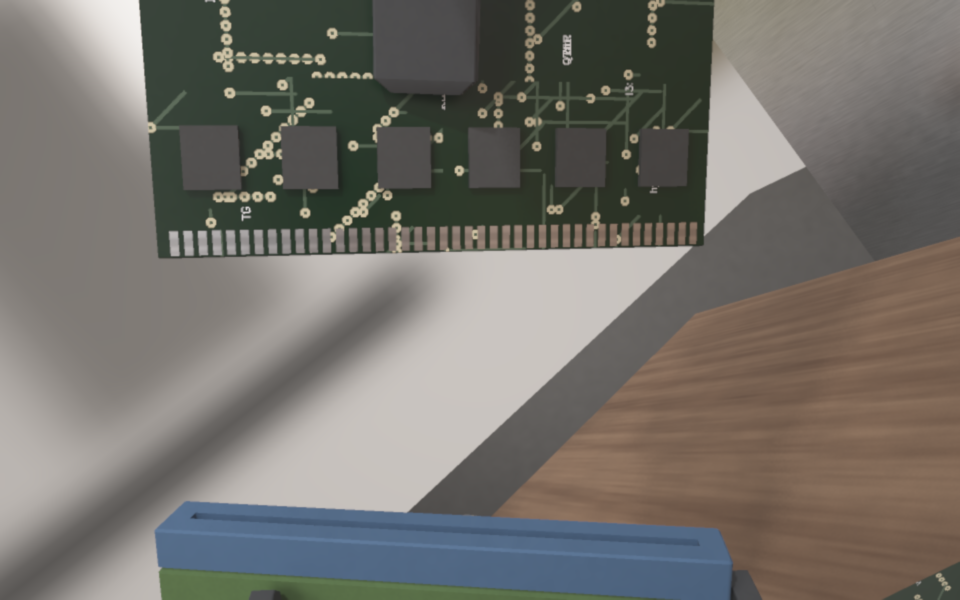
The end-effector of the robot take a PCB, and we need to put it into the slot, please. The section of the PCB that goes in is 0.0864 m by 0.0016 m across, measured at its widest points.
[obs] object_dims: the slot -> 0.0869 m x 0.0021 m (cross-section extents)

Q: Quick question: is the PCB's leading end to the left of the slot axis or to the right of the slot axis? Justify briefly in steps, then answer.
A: Leading end at (448, 251), slot at (436, 528)
Gap along the axis ≈ 47.2 mm
Pushed straight in, it lands at (451, 524)
Its miss has a component of 15.2 px to the right
Scale that way ≈ 5.86 px/mm
Offset = 15.2 / 5.86 = 2.6 mm
So: right

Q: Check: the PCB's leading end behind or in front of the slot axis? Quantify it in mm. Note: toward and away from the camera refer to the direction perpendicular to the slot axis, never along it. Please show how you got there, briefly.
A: Leading end at (448, 251), slot at (436, 528)
Gap along the axis ≈ 47.2 mm
Pushed straight in, it lands at (451, 524)
Its miss has a component of 3.6 px away from the viewer
Scale that way ≈ 2.94 px/mm
Offset = 3.6 / 2.94 = 1.2 mm
So: behind, 1.2 mm

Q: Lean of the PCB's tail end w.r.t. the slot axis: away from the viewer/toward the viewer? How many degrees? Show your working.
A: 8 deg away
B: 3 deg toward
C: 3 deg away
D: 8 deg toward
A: If it were straight, the PCB would be seen about 82° from end-on
It's seen about 85° from end-on
Its tail end leans 85 - 82 = 3° away from the viewer, so its leading end points toward the viewer
So: C

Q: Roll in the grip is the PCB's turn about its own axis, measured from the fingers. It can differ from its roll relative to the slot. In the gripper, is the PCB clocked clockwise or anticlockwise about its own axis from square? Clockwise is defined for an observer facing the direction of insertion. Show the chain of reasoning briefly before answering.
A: Across its leading end, its midline runs from (174, 258) to (690, 246)
Square in the fingers, that would run from (201, 250) to (715, 253)
So it's rolled about 17° anticlockwise
So: anticlockwise

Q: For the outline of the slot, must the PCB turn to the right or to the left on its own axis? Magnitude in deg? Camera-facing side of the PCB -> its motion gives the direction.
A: left, 17 deg

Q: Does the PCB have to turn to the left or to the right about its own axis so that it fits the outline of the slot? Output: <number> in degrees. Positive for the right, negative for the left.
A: -17
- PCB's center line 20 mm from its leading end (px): (446, 122)
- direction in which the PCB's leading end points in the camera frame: [0.01, 0.99, 0.16]
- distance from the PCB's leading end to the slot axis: 2.9 mm
